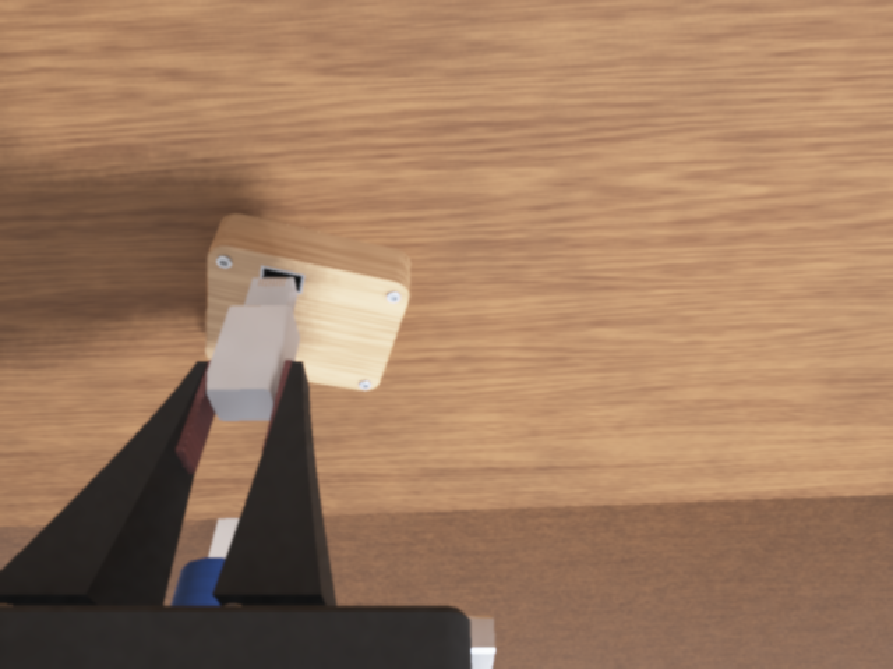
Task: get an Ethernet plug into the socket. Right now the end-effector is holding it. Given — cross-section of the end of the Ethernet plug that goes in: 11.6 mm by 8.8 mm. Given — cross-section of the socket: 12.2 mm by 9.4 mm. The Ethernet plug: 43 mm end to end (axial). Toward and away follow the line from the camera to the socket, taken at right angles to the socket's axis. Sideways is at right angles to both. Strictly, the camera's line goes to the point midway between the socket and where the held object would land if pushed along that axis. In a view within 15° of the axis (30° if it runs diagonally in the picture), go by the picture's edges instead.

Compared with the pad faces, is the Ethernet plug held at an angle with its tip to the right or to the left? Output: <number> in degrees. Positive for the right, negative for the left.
-1
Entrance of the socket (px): (281, 280)
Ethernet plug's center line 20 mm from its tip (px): (262, 336)
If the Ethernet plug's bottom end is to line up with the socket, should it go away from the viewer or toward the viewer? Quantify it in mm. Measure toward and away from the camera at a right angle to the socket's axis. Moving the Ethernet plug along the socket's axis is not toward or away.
13.6 mm away
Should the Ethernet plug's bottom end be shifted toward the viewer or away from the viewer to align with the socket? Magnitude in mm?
13.6 mm away
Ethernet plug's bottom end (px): (275, 286)
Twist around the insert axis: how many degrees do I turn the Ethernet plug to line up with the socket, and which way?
17°, clockwise
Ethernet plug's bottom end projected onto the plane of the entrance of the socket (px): (286, 248)
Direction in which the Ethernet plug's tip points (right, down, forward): [-0.02, -0.72, 0.69]
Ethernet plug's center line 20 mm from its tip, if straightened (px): (262, 336)
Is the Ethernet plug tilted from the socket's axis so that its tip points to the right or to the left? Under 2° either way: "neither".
neither
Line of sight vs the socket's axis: 43°
